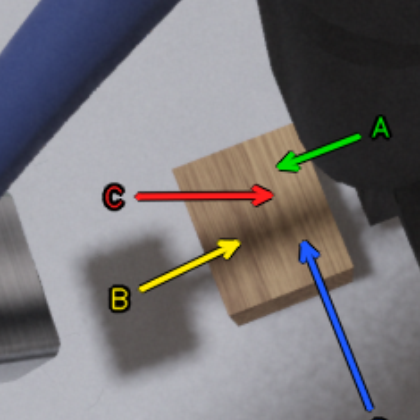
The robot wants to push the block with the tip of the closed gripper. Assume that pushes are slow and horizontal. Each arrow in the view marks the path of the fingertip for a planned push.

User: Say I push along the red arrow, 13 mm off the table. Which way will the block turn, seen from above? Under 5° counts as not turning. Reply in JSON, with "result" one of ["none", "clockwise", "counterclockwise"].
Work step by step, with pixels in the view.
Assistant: The push goes from (138, 196) to (269, 195).
In the view, it goes mostly right.
The center of mass is at (265, 227).
The push's line passes above the center of mass.
Pushing right, above the center of mass, turns it clockwise.
Answer: {"result": "clockwise"}
